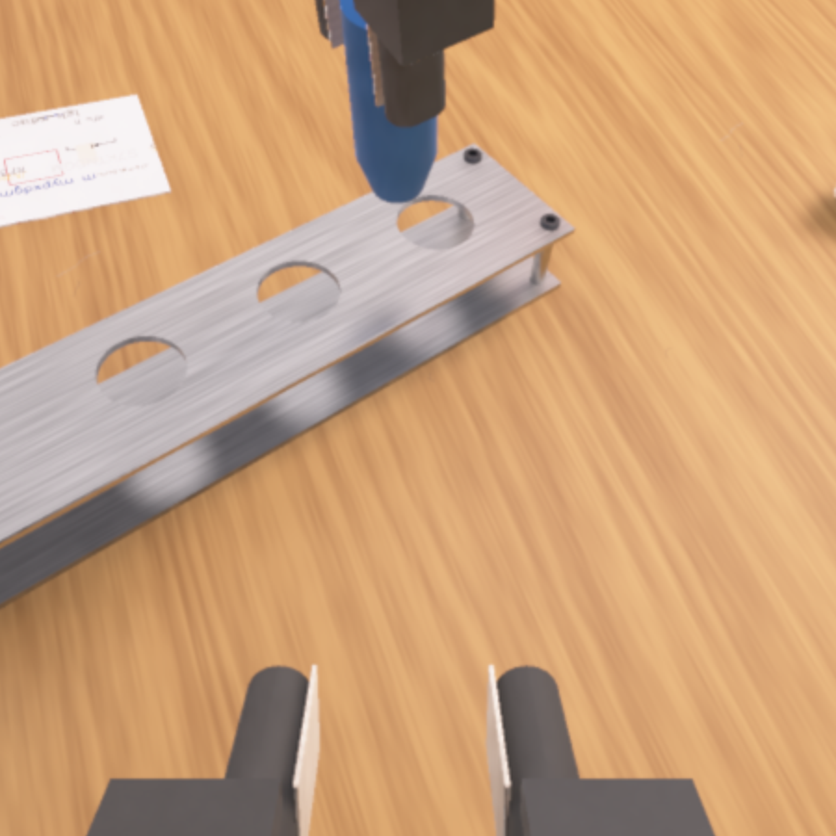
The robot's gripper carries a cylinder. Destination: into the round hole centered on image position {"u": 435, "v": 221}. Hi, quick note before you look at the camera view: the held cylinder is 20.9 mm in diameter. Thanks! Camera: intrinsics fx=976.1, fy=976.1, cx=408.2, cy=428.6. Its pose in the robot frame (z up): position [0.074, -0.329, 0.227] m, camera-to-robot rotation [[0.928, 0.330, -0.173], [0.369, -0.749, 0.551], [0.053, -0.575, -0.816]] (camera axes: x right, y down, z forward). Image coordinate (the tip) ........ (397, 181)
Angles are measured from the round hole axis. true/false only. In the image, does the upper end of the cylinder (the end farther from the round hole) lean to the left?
true
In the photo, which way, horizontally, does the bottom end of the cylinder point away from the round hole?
Right
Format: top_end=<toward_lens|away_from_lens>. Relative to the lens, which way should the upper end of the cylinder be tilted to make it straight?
top_end=away_from_lens
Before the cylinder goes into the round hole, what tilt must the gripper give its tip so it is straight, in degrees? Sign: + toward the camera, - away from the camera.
+9°
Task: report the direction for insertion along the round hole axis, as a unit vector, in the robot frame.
[0.00, 0.00, -1.00]
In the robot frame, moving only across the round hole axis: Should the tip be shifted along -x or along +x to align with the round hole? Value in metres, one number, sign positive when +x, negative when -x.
+0.005
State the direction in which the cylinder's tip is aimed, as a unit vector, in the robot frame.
[0.01, 0.17, -0.98]
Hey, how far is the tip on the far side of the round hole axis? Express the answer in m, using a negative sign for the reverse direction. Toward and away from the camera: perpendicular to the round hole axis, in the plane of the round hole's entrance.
-0.017
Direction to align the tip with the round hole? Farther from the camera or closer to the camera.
farther
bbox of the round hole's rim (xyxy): [396, 195, 474, 249]
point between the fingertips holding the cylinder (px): (380, 65)
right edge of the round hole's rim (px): (474, 224)
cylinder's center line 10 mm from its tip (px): (396, 155)
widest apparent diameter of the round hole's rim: 78 px
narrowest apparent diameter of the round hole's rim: 54 px
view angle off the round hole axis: 47 degrees
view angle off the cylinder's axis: 40 degrees
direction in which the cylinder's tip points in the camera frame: [0.02, 0.44, 0.90]
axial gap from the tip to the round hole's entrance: 0.029 m
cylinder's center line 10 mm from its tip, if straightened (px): (399, 151)
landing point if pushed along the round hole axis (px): (393, 260)
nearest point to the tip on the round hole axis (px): (443, 142)
